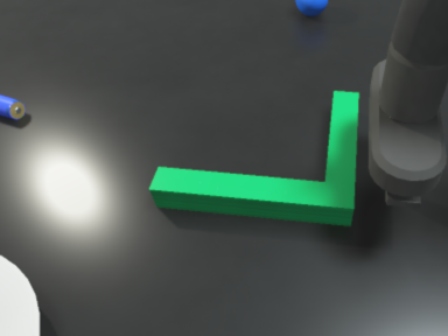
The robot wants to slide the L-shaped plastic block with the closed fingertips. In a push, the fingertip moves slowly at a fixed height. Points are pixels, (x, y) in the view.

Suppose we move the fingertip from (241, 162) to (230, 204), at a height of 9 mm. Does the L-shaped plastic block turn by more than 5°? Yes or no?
Yes
